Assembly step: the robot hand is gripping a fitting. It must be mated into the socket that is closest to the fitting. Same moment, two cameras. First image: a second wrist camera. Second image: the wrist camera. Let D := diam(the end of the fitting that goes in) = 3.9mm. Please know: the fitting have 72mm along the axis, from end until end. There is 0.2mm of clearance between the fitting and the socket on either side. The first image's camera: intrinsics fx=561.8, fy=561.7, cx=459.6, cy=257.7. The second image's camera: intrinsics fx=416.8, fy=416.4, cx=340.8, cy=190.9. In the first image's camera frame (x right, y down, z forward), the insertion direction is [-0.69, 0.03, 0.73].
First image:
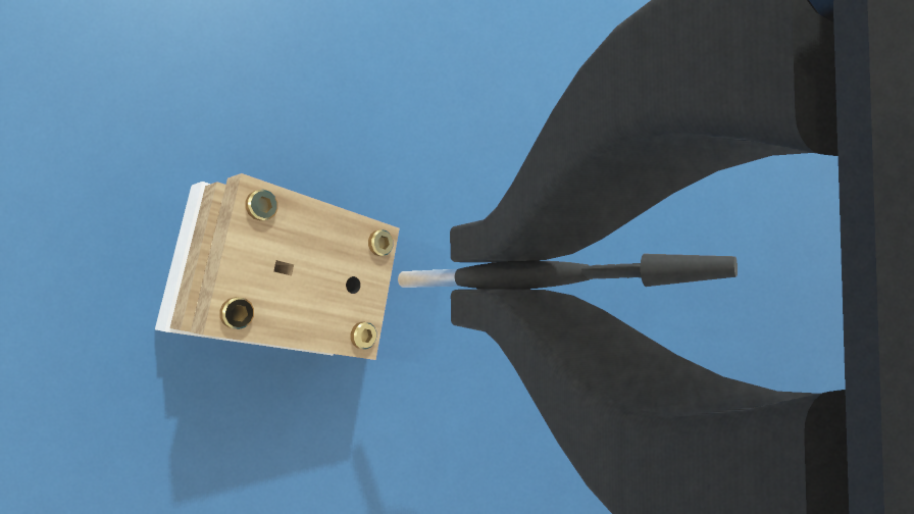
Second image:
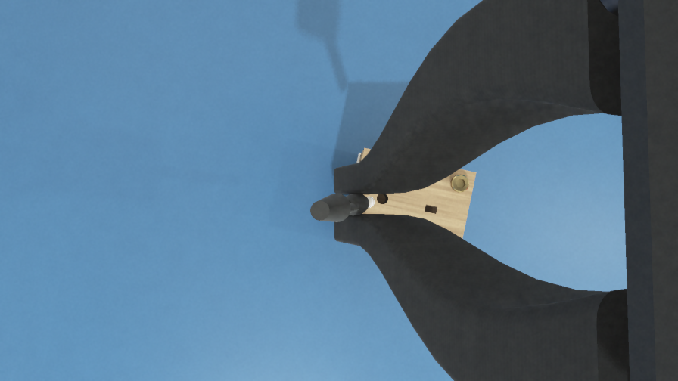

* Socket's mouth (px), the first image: (353, 285)
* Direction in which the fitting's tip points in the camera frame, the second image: [0.19, 0.00, 0.98]
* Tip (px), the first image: (403, 279)
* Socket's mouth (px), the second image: (382, 198)
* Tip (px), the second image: (369, 201)
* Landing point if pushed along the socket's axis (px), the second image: (366, 202)

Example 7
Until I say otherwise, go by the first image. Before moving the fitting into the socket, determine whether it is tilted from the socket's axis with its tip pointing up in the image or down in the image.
Down

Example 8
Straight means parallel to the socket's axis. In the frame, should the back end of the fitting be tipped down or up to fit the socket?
down

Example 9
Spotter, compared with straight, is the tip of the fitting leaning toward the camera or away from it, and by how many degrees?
Toward the camera, 12°

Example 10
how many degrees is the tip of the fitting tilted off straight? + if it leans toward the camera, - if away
+12°
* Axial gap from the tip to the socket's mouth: 12.2 mm

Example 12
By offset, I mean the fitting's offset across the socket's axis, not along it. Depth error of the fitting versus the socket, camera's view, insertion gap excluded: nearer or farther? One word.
farther

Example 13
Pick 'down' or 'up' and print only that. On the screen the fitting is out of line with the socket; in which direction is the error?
up

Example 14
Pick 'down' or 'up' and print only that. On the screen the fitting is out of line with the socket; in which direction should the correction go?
down
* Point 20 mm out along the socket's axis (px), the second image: (389, 197)
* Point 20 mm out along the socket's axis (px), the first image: (402, 285)
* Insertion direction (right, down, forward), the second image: [-0.02, 0.03, 1.00]
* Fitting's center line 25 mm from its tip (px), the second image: (358, 203)
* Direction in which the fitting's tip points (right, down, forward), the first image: [-0.82, 0.05, 0.57]
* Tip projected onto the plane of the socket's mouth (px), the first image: (373, 279)

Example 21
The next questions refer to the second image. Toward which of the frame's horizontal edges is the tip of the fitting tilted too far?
Toward the top edge

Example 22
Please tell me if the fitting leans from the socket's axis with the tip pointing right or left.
Right
